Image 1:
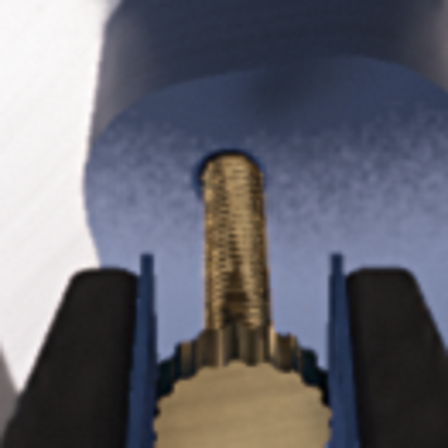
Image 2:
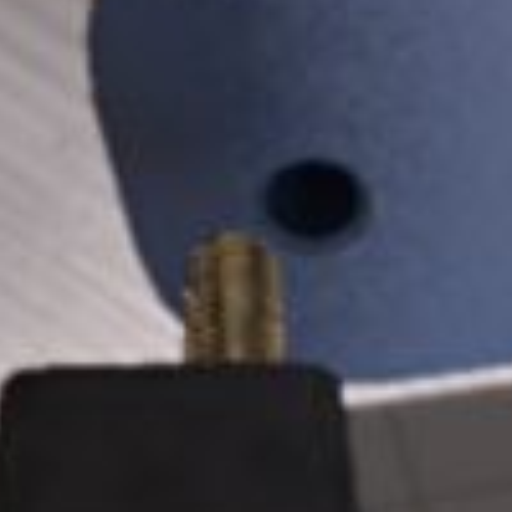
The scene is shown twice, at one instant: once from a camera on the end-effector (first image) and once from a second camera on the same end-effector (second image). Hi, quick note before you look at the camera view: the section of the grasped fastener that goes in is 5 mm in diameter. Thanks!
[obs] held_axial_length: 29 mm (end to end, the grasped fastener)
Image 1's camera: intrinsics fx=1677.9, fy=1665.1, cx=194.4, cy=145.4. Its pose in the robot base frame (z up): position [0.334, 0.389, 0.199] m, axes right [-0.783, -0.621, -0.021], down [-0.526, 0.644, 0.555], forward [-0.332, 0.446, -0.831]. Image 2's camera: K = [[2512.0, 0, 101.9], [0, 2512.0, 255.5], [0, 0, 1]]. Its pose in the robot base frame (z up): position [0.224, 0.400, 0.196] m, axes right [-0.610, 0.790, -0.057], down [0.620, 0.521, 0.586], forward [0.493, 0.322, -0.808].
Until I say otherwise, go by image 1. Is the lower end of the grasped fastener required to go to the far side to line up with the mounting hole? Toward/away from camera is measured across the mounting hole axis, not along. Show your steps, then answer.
Image 1: leading end at [233, 179], mounting hole at [229, 179]
Image 2: leading end at [232, 267], mounting hole at [313, 206]
Let g be the gap along the axis, d the offset away from image 1's camera, and s the offset to the right in image 1
s ≈ 0.3 mm
In image 1 it looks 0.0 mm out along the axis: 0.57 g + 0.82 d = 0.0
In image 2 it looks -4.3 mm across the axis (right is positive): 1.0 d + 0.04 s = -4.3
Solving: g = 6.2 mm, d = -4.3 mm
So: Yes
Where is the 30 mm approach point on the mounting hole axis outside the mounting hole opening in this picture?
[227, 422]
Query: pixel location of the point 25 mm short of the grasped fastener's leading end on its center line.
[240, 388]
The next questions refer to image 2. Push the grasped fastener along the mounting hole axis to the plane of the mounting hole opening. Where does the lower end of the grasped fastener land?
[234, 200]
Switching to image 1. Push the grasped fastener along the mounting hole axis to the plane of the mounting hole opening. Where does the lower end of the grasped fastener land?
[233, 137]
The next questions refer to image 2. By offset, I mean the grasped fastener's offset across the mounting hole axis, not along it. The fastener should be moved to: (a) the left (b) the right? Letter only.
b
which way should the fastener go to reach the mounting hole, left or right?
right
